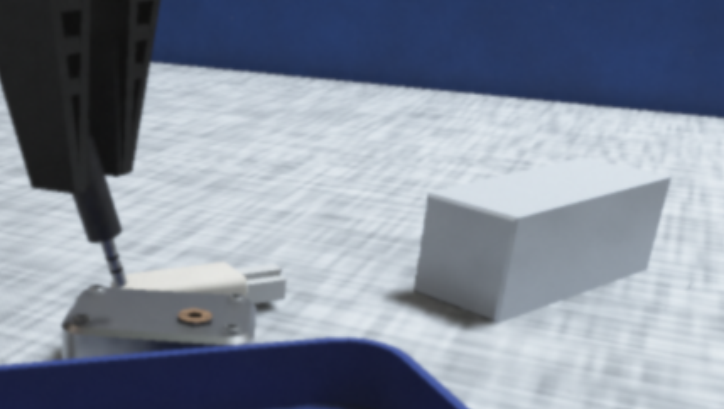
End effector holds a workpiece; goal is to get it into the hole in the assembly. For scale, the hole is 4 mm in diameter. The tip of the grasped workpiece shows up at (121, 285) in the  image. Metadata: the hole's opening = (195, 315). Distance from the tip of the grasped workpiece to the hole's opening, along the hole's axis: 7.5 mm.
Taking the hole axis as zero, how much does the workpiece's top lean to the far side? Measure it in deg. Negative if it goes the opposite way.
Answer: -4
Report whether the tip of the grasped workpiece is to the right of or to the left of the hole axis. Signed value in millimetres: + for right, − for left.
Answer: -19
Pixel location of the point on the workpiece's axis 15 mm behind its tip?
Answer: (103, 231)
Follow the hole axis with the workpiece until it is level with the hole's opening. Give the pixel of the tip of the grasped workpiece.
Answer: (121, 313)
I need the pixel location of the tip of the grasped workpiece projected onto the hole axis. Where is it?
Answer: (196, 287)
